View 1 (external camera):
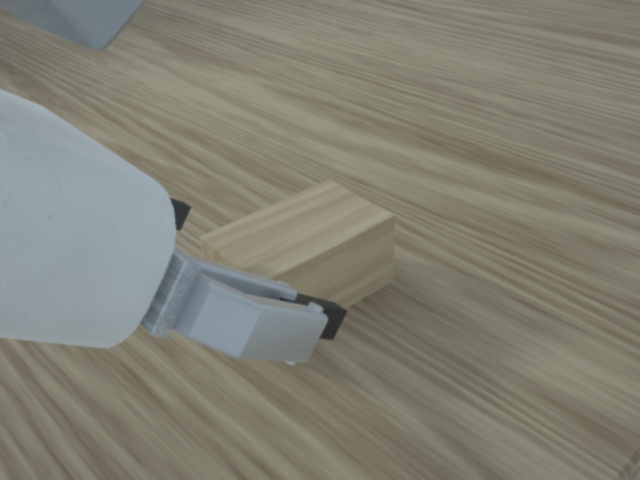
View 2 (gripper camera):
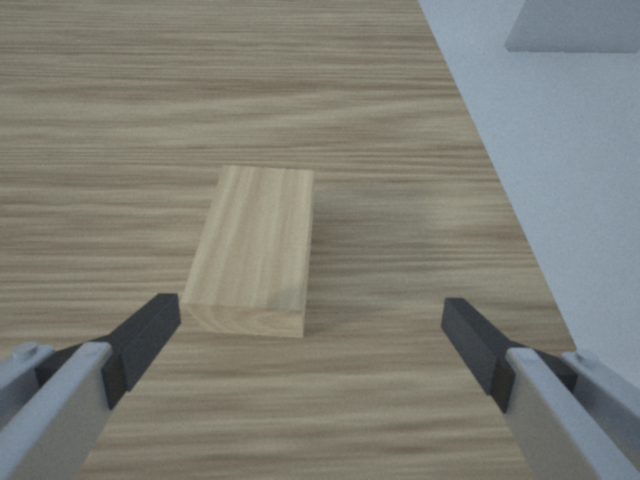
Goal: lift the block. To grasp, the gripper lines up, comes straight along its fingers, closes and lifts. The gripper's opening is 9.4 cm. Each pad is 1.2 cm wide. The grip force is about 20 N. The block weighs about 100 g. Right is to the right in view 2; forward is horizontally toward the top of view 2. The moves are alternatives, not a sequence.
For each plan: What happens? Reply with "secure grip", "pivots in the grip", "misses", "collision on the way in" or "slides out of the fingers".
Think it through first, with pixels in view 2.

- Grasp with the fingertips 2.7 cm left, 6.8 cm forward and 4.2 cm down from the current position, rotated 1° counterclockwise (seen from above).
Open fingertips: [185, 222] and [347, 224]
Their height above the table: 1.7 cm
Way in: clear.
The fingers overlap it by 4.4 cm from their tips.
Width at the pads: 5.2 cm
Once gripped, the pads press on it head-on.
Weight: about 100 g
Center of mass: [261, 248]
The pads can hold that.
Answer: secure grip

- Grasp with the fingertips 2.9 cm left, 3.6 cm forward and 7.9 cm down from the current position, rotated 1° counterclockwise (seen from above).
Open fingertips: [190, 300] and [340, 300]
Their height above the table: -2.1 cm
Way in: a finger hits the table at [349, 346].
Answer: collision on the way in

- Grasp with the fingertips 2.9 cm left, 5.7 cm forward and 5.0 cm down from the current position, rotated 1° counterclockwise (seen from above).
Open fingertips: [182, 246] and [343, 247]
Their height above the table: 0.9 cm
Way in: clear.
The fingers overlap it by 5.7 cm from their tips.
Width at the pads: 5.3 cm
Once gripped, the pads press on it about 10° from head-on.
Weight: about 100 g
Center of mass: [261, 248]
The pads can hold that.
Answer: secure grip

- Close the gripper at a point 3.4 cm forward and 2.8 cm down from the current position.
Open fingertips: [216, 263] and [408, 266]
Their height above the table: 3.1 cm
Way in: a finger hits the block at [199, 295].
Answer: collision on the way in

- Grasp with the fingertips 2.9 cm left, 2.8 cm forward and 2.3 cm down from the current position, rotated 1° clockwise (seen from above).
Open fingertips: [149, 267] and [351, 272]
Their height above the table: 3.5 cm
Way in: clear.
The fingers overlap it by 1.5 cm from their tips.
Width at the pads: 5.0 cm
Once gripped, the pads press on it head-on.
Weight: about 100 g
Center of mass: [261, 248]
The pads can hold that.
Answer: secure grip
